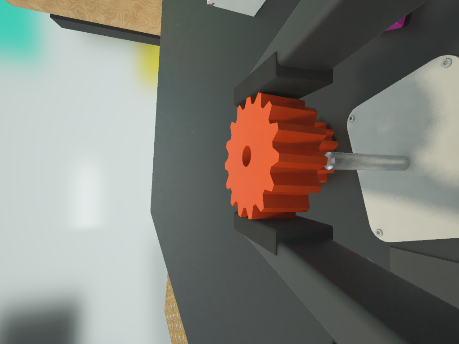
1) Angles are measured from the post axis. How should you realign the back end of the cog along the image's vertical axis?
Tilt it down
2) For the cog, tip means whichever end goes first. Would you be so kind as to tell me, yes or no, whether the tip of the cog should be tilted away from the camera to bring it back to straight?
Yes
